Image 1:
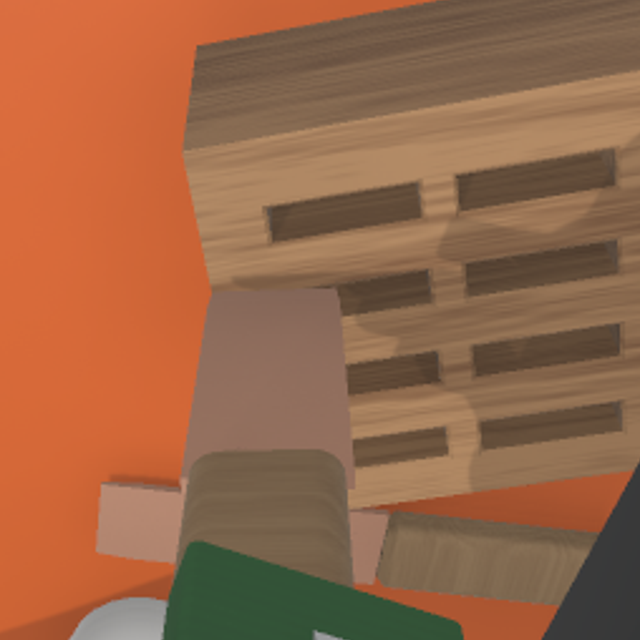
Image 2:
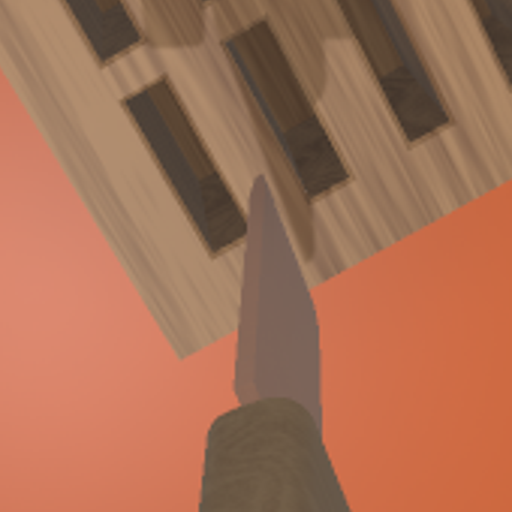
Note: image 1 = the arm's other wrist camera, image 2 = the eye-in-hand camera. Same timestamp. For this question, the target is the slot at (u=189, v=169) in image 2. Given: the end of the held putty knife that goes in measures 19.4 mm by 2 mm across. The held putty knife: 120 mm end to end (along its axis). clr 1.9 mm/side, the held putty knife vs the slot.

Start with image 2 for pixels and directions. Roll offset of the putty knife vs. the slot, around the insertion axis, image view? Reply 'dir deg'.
cw 8
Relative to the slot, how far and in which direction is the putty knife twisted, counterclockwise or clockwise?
It's twisted 8° clockwise.
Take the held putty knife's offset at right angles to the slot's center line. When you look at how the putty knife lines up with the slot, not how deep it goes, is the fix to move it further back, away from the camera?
No
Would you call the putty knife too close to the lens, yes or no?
No
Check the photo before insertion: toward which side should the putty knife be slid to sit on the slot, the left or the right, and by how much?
The left, 10 mm
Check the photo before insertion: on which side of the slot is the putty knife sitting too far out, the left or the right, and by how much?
The right, 10 mm
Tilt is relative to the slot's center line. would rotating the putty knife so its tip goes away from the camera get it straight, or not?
yes
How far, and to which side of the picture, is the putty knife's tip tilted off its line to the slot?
7° to the right
